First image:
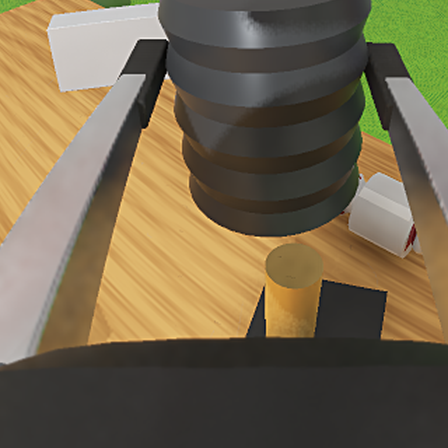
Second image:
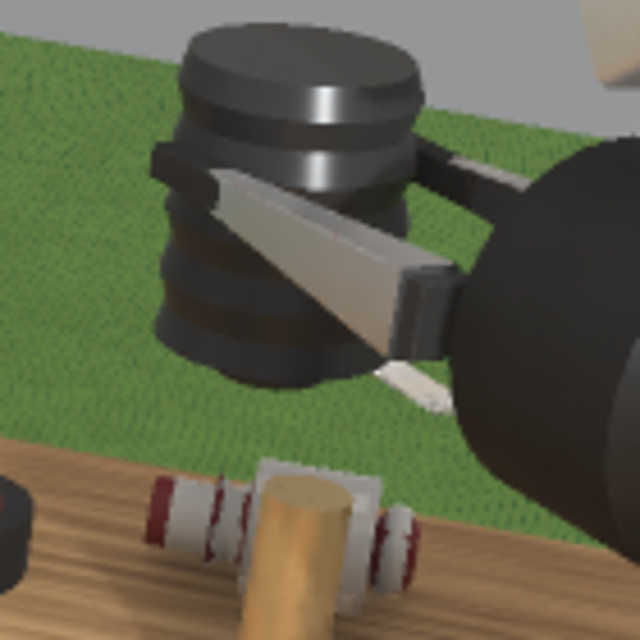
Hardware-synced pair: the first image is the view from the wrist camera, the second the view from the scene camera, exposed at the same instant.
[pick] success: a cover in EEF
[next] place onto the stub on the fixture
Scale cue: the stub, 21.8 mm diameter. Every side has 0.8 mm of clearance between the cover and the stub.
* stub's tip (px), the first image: (294,265)
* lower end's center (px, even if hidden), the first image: (274,190)
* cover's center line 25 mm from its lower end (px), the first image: (271,133)
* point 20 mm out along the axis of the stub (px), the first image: (296,230)
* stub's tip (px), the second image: (308,492)
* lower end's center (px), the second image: (271,368)
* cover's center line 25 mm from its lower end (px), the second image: (281,269)
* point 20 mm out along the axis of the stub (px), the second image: (321,413)
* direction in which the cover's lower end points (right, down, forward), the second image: [-0.10, 0.97, 0.24]
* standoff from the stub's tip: 27.2 mm
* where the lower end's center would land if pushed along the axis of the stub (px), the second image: (254,475)
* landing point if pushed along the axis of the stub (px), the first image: (274,240)
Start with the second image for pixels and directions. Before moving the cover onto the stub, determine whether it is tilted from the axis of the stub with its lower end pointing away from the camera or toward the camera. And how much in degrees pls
2 degrees away
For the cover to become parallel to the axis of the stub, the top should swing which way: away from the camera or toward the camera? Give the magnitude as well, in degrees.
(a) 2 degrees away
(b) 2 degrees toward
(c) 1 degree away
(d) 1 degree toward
a
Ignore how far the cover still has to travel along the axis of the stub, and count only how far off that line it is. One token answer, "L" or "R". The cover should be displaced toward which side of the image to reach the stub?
R
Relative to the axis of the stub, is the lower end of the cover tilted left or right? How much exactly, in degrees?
3 degrees right
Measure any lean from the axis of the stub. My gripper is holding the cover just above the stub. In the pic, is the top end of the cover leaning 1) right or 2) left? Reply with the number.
2
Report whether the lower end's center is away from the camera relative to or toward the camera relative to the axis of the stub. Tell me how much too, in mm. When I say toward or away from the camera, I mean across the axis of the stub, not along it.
5.2 mm away
